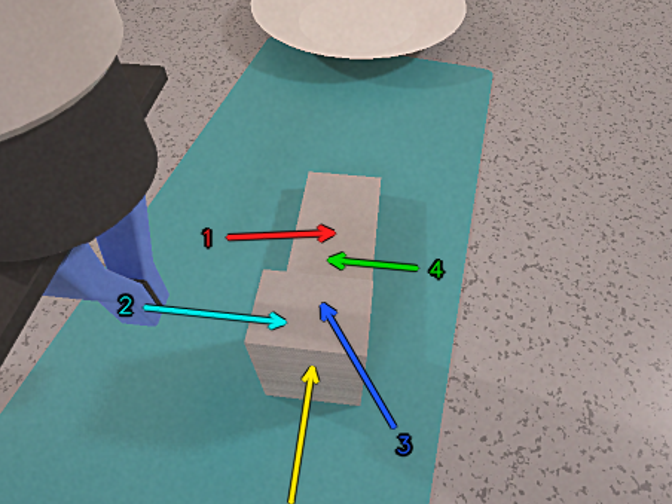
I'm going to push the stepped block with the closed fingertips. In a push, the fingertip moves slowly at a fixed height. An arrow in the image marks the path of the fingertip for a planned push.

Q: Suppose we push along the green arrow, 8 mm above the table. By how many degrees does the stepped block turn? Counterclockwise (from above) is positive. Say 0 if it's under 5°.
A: 26
